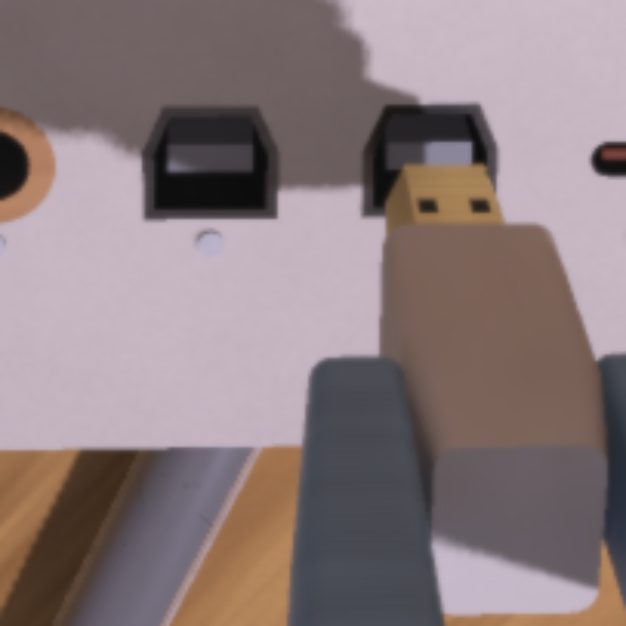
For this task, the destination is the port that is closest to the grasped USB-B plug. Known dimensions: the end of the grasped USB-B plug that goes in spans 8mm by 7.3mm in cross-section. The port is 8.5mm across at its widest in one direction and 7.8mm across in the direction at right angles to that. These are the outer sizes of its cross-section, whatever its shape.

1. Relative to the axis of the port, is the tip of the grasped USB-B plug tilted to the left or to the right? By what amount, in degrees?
0.1 deg right
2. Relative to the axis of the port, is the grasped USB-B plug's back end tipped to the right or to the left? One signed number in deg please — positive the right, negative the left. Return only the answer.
-0.1
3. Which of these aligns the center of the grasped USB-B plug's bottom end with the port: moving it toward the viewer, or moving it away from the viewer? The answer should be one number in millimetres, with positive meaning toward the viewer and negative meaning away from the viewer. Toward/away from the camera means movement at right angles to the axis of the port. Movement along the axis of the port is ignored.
-0.1
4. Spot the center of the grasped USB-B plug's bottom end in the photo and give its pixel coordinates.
(441, 209)
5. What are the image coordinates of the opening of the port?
(430, 160)
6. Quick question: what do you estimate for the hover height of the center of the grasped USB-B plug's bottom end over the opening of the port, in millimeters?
7.1
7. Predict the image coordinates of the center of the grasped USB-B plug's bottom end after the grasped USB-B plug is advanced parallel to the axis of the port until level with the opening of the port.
(429, 159)
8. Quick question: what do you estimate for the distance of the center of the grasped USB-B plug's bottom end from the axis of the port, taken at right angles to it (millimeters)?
0.1
